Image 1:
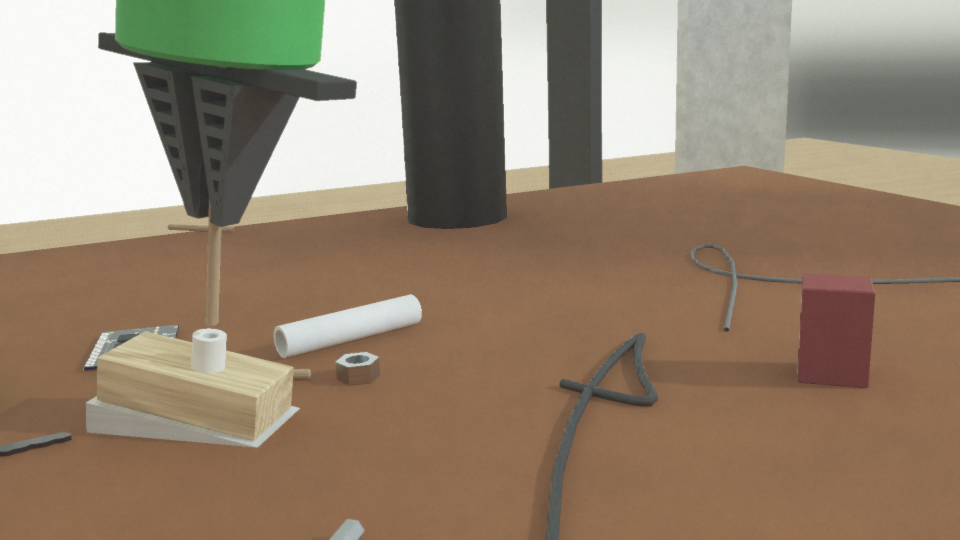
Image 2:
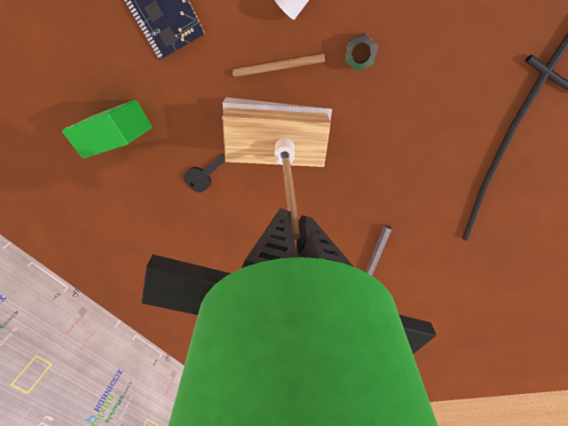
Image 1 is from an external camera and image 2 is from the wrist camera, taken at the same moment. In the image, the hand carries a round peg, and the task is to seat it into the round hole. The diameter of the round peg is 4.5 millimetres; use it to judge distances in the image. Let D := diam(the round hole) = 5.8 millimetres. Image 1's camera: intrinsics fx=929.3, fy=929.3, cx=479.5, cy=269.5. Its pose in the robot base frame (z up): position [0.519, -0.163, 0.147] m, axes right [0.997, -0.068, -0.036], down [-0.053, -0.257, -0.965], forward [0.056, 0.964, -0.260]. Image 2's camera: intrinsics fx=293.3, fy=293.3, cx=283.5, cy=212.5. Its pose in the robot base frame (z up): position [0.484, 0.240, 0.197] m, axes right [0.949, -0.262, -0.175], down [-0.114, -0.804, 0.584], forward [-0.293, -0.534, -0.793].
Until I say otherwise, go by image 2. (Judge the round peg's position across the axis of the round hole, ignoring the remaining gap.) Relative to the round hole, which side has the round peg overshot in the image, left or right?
Right

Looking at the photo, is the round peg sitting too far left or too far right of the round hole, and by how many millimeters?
Too far right, 0.8 mm

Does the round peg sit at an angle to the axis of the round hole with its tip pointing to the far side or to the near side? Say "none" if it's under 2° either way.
Near side

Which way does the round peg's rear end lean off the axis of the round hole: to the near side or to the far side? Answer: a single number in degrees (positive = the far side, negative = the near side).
10.7

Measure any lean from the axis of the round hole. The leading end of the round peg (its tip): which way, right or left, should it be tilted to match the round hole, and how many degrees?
Right, 4.3°

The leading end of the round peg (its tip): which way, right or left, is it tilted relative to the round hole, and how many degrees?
Left, 4.3°
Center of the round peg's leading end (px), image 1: (211, 323)
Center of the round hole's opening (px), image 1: (209, 334)
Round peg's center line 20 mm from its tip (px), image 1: (213, 277)
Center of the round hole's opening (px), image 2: (284, 156)
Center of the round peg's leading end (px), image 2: (286, 160)
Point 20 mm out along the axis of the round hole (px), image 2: (284, 172)
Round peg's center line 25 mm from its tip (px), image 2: (289, 189)
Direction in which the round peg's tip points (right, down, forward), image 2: [-0.07, -0.74, 0.67]
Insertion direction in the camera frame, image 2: [0.00, -0.60, 0.80]
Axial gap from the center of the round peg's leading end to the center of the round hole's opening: 5.0 mm
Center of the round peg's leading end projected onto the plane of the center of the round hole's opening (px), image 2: (286, 156)
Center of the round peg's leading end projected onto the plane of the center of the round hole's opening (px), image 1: (211, 335)
